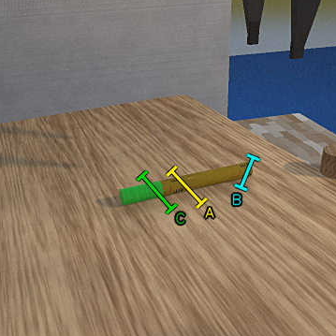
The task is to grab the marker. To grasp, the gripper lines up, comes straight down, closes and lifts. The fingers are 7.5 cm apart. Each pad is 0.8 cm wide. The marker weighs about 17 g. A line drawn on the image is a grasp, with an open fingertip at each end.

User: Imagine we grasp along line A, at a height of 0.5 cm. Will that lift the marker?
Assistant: Yes.
